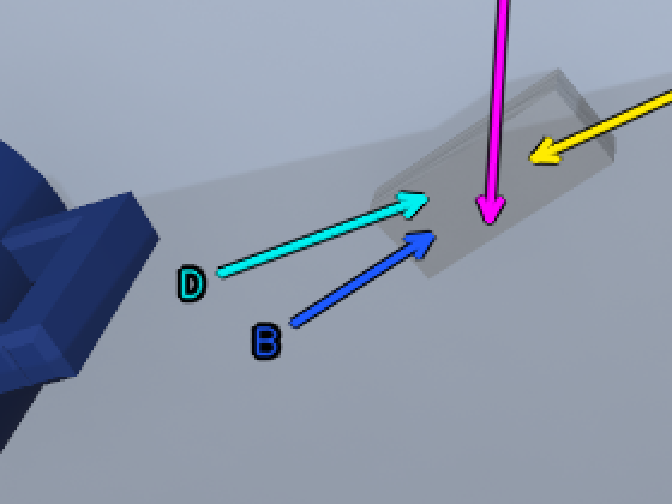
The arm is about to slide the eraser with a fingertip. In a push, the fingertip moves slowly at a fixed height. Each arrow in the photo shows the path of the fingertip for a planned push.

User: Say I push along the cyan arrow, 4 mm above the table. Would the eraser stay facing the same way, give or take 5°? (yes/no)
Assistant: yes
